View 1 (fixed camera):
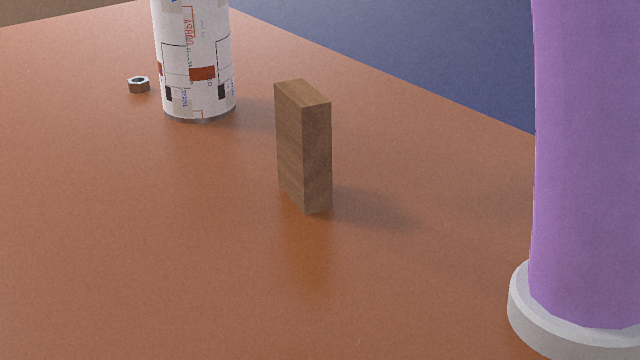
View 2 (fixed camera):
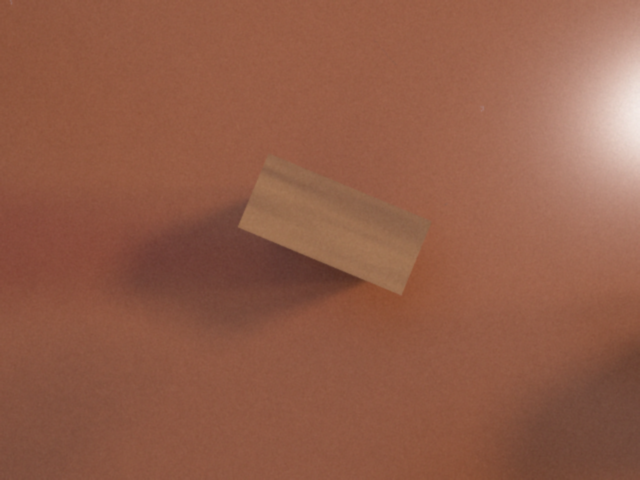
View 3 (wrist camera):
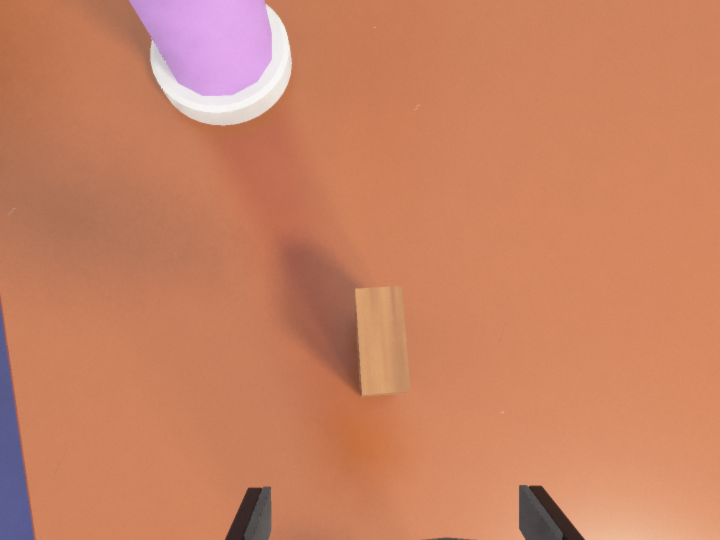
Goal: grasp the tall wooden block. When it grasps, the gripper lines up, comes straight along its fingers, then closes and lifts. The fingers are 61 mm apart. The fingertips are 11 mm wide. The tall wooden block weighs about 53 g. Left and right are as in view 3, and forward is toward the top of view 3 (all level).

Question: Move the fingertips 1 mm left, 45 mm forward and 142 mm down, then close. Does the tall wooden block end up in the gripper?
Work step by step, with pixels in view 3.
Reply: Open fingertips: (312, 362) and (432, 362)
Their height above the table: 53 mm
Way in: clear.
The fingers overlap it by 32 mm from their tips.
Width at the pads: 23 mm
Once gripped, the pads press on it head-on.
Weight: about 53 g
Center of mass: (378, 347)
The pads can hold that.
Answer: Yes.

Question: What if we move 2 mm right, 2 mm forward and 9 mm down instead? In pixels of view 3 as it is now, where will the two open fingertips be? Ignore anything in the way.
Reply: (284, 494) and (516, 493)

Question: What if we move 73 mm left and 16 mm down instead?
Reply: (11, 497) and (234, 496)
